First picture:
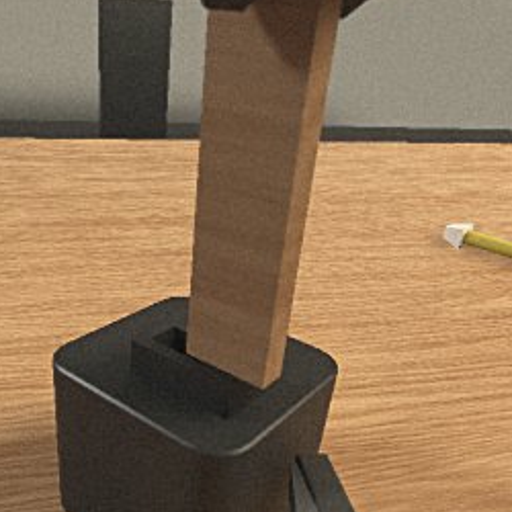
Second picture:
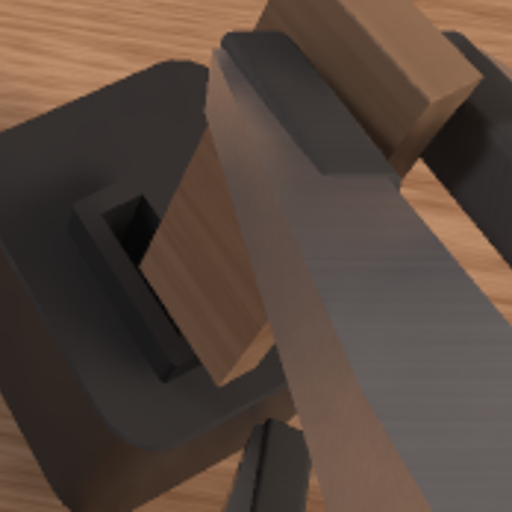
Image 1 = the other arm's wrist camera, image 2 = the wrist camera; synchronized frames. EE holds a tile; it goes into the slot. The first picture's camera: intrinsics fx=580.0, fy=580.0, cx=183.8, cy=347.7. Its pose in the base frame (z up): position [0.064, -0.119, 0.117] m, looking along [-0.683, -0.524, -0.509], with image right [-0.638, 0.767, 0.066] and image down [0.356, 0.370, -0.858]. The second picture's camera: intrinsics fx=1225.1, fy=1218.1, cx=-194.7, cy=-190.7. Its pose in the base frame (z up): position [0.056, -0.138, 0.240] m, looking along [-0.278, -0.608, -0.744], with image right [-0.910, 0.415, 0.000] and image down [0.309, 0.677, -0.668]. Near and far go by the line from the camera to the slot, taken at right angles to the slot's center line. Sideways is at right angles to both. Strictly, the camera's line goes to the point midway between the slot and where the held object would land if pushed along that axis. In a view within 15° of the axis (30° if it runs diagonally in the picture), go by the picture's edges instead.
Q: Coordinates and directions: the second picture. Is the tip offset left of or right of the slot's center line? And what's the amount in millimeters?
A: right, 8.0 mm

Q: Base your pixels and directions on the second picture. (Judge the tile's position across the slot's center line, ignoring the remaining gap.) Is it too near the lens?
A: Yes

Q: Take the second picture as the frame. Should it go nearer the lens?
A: No

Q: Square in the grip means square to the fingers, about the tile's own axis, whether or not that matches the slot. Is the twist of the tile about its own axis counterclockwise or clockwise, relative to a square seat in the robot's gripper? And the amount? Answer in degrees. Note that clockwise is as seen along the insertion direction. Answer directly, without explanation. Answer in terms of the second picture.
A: counterclockwise, 25°

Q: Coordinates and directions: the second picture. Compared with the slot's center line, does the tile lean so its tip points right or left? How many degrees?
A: right, 1°
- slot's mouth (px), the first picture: (198, 349)
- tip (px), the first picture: (232, 364)
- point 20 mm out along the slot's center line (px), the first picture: (206, 262)
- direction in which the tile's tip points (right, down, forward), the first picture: [-0.05, 0.86, 0.51]
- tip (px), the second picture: (195, 316)
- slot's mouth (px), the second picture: (160, 262)
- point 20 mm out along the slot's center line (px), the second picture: (190, 207)
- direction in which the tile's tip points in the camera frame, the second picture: [0.01, 0.67, 0.74]
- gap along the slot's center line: 0.3 mm
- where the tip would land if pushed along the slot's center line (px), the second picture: (195, 316)
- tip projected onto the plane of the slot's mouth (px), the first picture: (232, 365)

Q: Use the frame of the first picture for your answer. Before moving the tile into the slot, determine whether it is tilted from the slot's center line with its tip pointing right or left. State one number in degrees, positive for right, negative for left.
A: 1

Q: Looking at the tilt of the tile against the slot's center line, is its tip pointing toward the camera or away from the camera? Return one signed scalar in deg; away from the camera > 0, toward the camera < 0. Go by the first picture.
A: 0
